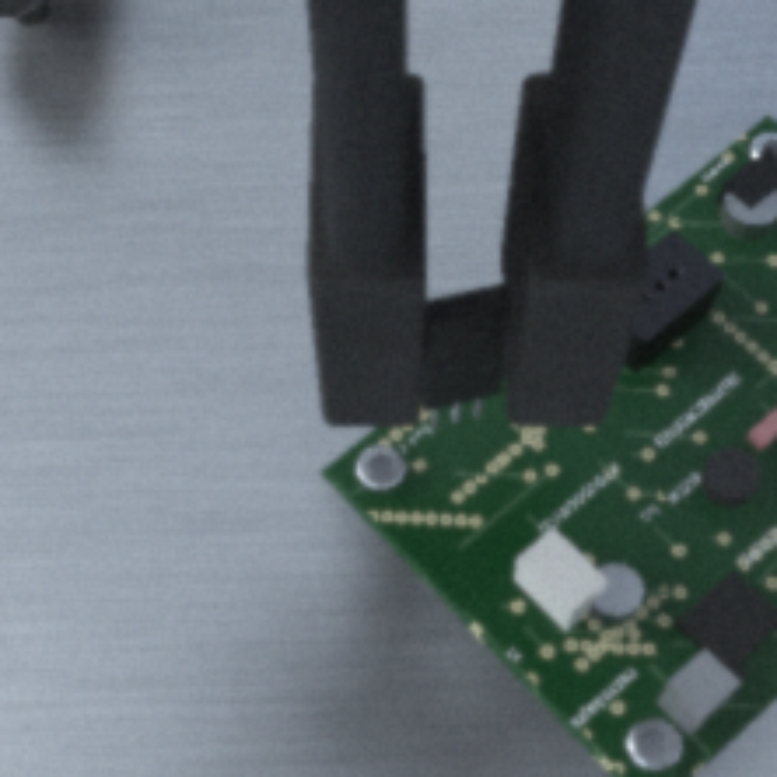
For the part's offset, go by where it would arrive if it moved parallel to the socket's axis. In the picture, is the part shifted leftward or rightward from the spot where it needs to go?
It's shifted leftward.
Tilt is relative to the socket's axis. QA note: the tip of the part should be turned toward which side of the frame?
Right
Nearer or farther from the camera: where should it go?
farther
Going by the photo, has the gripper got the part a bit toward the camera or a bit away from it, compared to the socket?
A bit toward the camera, 25 mm.
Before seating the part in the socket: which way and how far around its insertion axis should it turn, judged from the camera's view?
counterclockwise 26°
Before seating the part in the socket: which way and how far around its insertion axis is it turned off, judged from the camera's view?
clockwise 26°
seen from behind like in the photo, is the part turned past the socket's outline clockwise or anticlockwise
clockwise
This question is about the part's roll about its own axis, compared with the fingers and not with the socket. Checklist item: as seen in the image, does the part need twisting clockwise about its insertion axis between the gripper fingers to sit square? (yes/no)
Yes
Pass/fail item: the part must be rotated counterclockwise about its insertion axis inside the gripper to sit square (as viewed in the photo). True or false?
False
